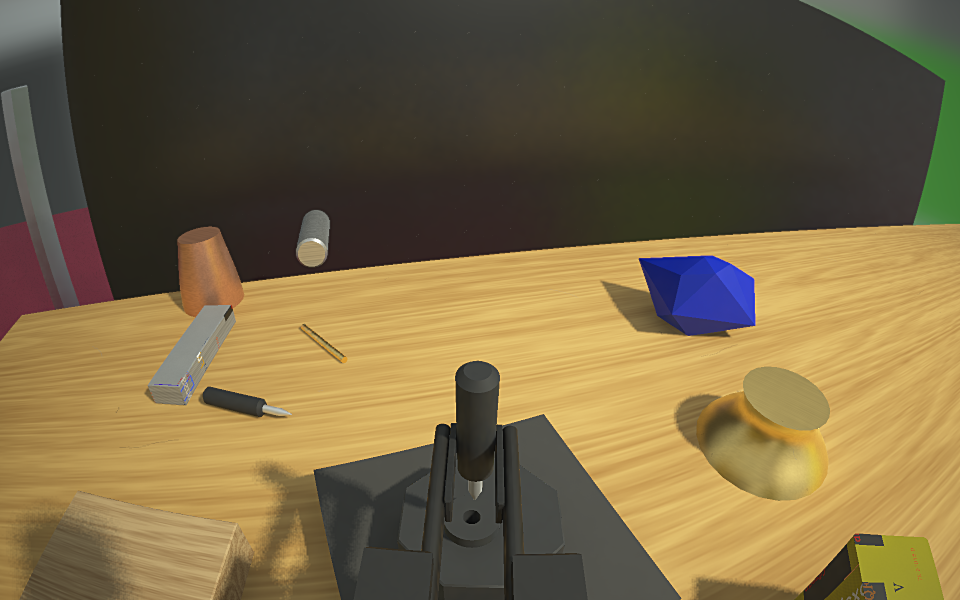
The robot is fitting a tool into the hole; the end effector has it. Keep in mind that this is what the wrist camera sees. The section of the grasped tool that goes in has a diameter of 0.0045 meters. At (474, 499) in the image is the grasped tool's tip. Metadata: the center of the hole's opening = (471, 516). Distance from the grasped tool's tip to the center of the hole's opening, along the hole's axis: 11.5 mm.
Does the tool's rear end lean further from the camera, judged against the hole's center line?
no
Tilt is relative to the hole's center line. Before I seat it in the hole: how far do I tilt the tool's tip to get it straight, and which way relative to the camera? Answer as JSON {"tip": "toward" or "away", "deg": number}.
{"tip": "toward", "deg": 7.3}
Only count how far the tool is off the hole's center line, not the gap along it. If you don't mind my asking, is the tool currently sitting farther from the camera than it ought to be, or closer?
closer
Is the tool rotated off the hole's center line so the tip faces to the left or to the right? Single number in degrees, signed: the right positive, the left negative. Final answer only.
0.3
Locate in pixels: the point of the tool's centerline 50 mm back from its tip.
(477, 399)
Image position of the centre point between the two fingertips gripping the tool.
(476, 434)
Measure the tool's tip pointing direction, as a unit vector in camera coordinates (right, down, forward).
[-0.02, 0.80, 0.60]
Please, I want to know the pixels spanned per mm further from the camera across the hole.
2.3
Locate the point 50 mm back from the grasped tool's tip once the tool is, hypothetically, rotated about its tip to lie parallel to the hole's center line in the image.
(478, 382)
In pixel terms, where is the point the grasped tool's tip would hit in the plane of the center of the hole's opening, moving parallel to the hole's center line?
(474, 518)
